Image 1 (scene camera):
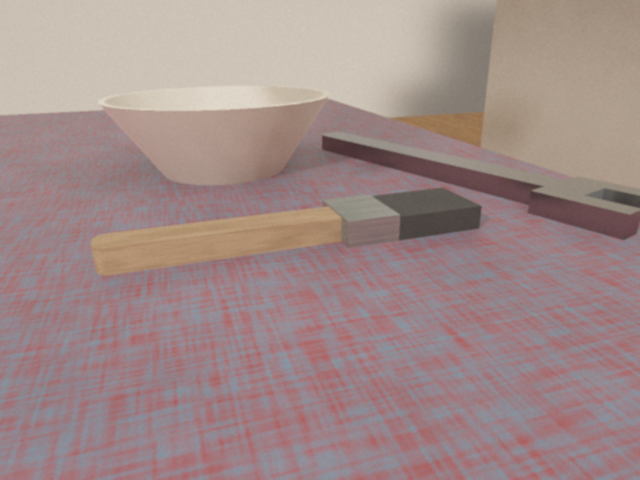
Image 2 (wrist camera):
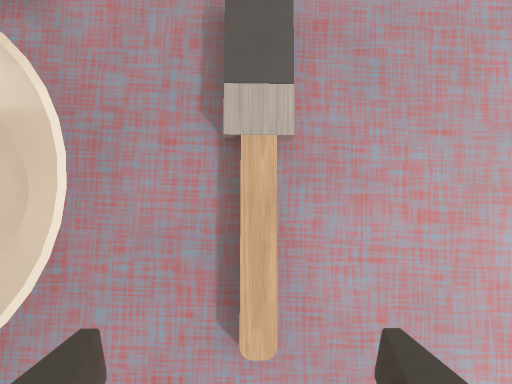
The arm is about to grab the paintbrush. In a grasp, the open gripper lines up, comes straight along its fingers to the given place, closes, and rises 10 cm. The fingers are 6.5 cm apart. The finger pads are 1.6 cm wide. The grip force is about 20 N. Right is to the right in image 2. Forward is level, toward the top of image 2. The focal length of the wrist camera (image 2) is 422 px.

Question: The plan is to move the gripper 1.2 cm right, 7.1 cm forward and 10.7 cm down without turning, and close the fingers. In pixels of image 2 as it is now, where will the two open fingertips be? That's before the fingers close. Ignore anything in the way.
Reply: [203, 147] and [331, 148]

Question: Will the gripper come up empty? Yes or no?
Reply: No
